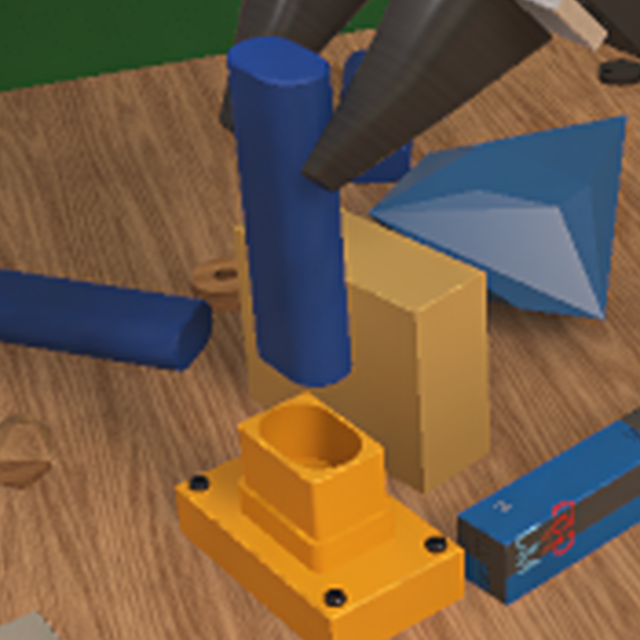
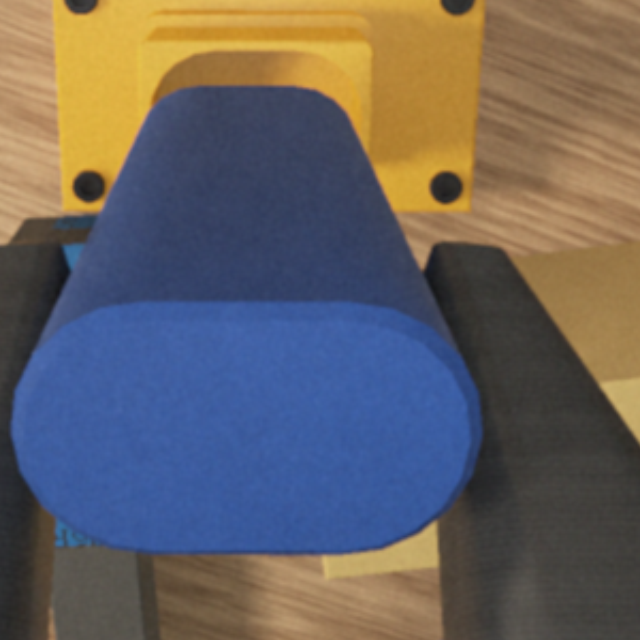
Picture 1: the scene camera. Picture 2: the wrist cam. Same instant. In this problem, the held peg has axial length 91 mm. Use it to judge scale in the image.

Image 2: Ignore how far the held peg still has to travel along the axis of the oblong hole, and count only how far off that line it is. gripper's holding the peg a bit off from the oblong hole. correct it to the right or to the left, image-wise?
to the right
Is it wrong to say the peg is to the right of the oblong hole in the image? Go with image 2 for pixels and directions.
Yes
